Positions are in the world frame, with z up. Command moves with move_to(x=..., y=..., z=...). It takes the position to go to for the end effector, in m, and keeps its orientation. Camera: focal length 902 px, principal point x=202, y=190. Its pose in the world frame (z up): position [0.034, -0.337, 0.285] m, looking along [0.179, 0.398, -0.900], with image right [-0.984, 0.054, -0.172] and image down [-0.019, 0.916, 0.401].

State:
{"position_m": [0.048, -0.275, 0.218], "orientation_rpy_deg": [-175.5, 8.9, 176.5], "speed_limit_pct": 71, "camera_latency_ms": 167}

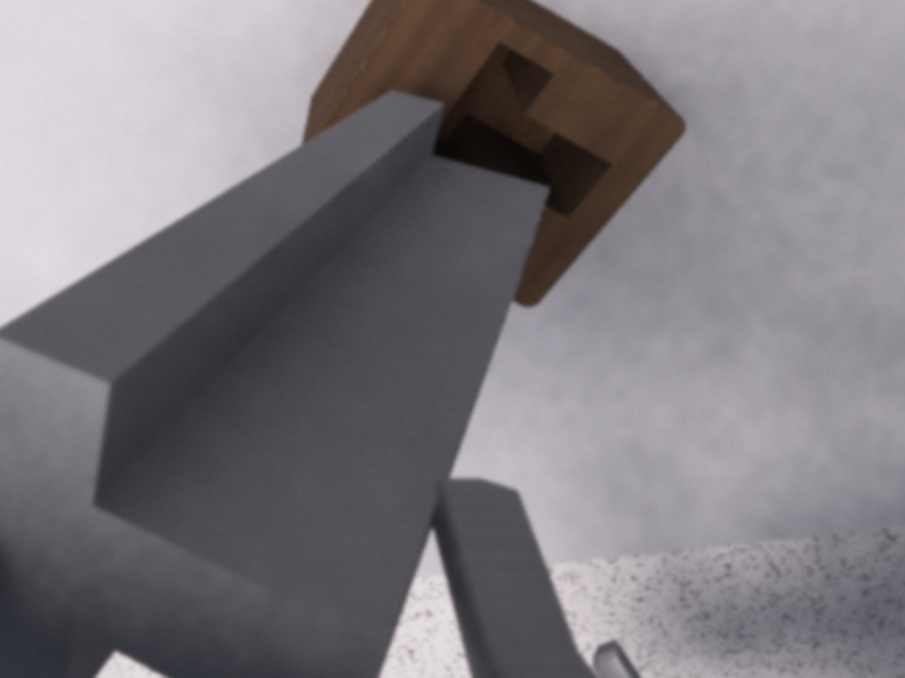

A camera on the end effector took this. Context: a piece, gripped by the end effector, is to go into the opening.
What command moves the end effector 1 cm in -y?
move_to(x=0.048, y=-0.285, z=0.218)

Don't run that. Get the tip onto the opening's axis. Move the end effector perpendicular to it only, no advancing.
move_to(x=0.029, y=-0.272, z=0.218)

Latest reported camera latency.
167 ms
